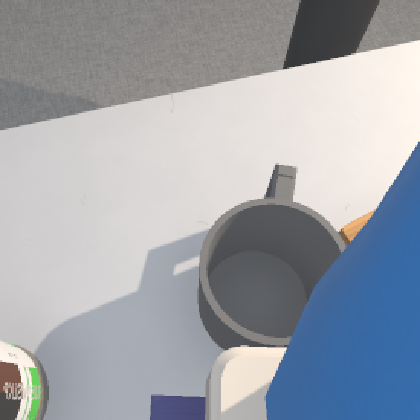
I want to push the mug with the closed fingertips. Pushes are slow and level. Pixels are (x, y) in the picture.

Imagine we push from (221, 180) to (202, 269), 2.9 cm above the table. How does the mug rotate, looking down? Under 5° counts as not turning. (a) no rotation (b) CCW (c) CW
b
